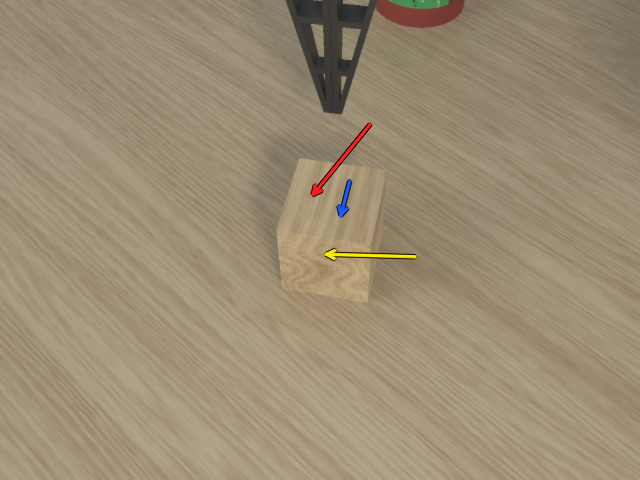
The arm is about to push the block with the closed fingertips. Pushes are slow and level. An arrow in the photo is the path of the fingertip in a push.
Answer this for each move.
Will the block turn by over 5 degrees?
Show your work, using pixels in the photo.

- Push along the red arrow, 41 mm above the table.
Center of mass: [333, 230]
Path: [369, 124] to [313, 194]
Looking along the push, its line passes 12 mm right of the center of mass.
Pushing on the right turns it counterclockwise.
Answer: Yes.
